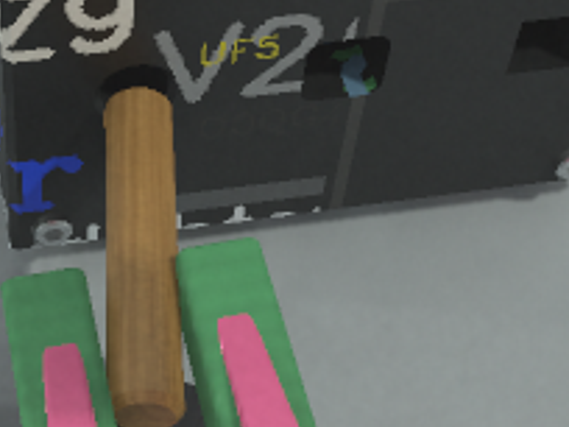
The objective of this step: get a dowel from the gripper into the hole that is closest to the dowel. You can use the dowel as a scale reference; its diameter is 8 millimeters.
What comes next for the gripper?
Swing the dowel's tail end 10 deg right, pivoting on its leading end. Then guide it straight in.
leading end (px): [138, 104]
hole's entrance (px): [135, 94]
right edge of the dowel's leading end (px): [162, 101]
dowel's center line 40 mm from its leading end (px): [145, 398]
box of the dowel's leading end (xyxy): [113, 87, 163, 120]
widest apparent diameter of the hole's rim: 70 px
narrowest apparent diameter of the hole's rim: 46 px
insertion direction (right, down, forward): [-0.13, -0.71, 0.69]
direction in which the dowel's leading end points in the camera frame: [0.05, -0.72, 0.69]
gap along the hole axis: 1.6 mm
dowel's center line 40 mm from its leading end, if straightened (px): [215, 393]
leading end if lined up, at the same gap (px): [138, 103]
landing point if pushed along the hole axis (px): [135, 94]
